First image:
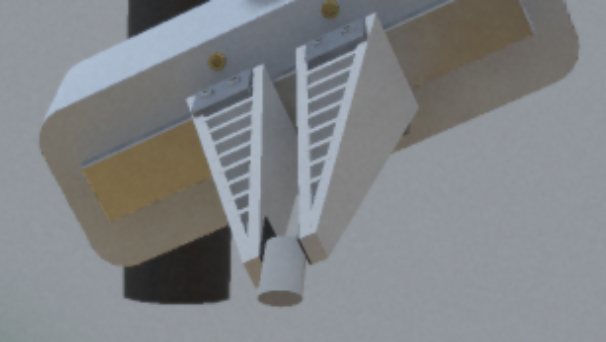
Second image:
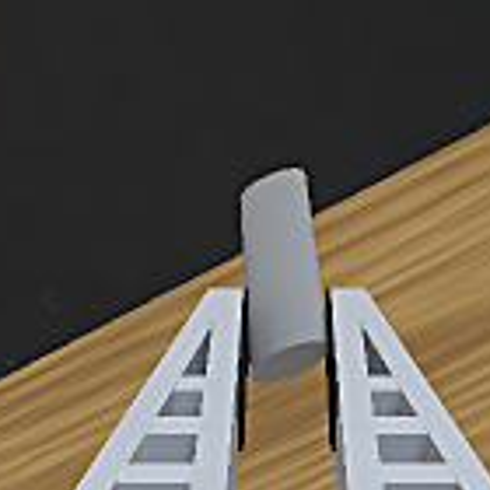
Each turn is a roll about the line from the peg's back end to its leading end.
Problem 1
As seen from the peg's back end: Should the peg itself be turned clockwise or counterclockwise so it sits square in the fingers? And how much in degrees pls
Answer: clockwise, 26 degrees
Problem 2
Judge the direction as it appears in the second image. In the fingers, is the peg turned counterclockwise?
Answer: yes
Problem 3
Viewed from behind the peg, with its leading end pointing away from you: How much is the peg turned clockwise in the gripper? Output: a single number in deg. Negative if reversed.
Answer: -26
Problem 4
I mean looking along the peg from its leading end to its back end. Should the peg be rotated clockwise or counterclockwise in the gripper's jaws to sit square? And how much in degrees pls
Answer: counterclockwise, 26 degrees
